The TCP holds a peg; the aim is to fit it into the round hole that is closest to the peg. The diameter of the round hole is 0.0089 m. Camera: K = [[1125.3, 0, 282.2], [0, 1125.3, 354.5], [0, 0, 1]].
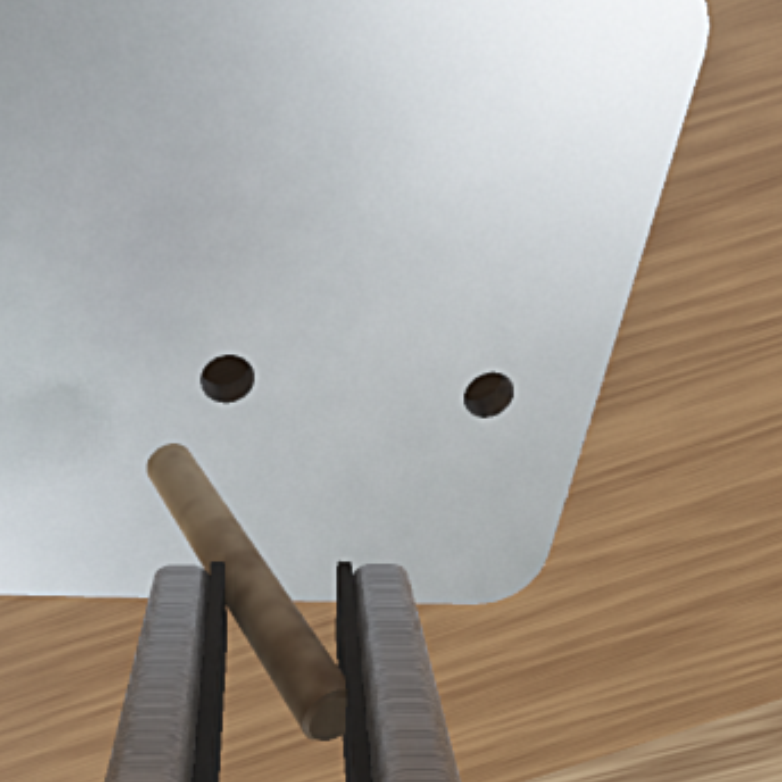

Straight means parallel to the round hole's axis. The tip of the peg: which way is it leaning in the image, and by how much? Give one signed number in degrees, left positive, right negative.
15°

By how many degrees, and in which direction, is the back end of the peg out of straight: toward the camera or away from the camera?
2°, away from the camera

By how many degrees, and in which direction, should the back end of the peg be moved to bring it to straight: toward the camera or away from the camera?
2°, toward the camera

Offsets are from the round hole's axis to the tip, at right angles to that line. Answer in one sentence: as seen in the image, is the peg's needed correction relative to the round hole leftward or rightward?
Its needed correction is rightward.

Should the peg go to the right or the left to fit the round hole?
It should go to the right.
